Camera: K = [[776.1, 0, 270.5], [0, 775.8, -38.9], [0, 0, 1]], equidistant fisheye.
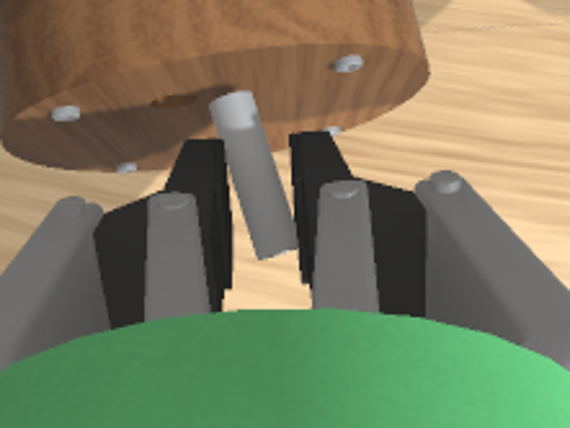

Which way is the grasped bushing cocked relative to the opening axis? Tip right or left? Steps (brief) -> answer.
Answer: Tip at (230, 99)
20 mm back along its center line: (263, 202)
If it were straight, that would be at (249, 205)
The difference has a component of 13.9 px right
At about 5.63 px/mm, that's 13.9 / 5.63 = 2.5 mm
Its back end leans asin(2.5 / 20) = 7° that way, so its tip points left
Answer: Left

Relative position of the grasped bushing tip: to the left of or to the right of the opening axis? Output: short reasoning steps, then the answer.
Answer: Tip at (230, 99), opening at (174, 101)
Gap along the axis ≈ 3.1 mm
Pushed straight in, it lands at (227, 83)
Its miss has a component of 55.8 px right
Scale that way ≈ 5.28 px/mm
Offset = 55.8 / 5.28 = 10.6 mm
Answer: Right
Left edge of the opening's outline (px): (150, 105)
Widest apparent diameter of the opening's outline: 49 px
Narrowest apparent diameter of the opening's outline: 13 px
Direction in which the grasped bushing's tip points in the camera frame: [-0.31, -0.86, 0.41]
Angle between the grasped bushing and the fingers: 56°
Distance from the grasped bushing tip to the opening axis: 12.2 mm
